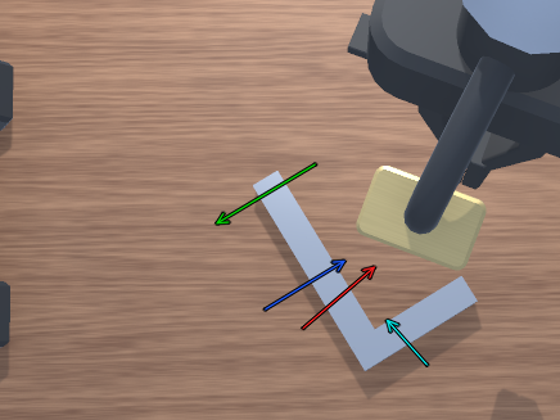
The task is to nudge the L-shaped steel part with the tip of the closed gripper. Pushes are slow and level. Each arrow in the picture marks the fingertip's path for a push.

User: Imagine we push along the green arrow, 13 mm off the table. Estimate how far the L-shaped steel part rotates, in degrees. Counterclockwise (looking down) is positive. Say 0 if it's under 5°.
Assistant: 30
